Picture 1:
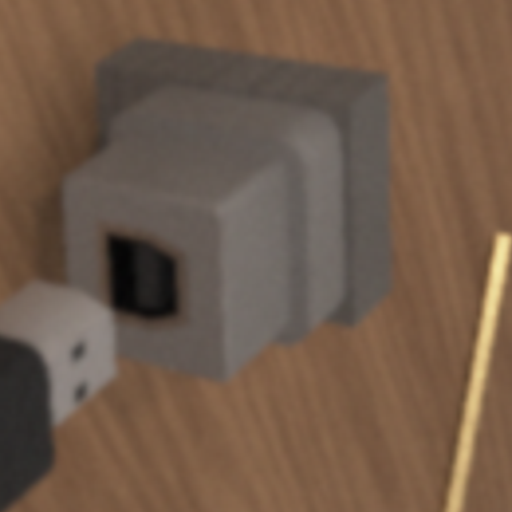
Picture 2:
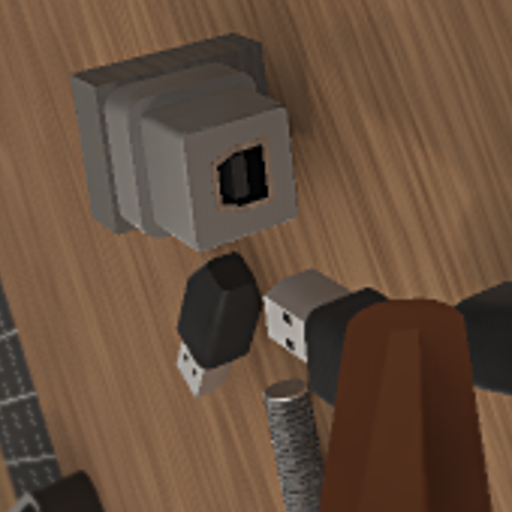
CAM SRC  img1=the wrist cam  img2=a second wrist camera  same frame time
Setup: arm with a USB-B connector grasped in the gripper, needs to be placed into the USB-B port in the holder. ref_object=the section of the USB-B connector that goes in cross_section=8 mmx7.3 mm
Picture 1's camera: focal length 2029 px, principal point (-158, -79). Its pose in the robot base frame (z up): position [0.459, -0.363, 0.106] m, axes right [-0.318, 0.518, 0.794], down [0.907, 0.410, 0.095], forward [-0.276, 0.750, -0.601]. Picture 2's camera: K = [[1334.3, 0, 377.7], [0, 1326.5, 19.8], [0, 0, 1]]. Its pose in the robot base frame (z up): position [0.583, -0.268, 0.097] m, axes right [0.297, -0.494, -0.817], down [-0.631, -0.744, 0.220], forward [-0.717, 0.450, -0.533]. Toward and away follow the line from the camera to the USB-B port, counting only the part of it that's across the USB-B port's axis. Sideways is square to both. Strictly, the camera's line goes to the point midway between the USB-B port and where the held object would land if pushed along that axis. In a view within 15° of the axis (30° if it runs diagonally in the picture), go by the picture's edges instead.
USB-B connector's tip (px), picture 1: (76, 332)
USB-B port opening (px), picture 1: (142, 279)
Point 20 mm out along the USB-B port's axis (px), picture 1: (30, 370)
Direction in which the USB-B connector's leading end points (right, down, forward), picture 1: [0.60, -0.26, 0.75]
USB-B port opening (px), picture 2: (242, 177)
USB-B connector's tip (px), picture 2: (290, 305)
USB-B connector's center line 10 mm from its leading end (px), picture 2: (333, 333)
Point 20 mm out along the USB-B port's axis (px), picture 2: (317, 218)
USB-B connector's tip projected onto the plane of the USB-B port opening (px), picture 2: (198, 244)
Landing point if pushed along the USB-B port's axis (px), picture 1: (216, 219)

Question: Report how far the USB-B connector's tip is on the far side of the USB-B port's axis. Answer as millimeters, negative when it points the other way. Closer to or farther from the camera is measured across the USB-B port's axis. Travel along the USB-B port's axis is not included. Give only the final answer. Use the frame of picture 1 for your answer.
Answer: -11.1
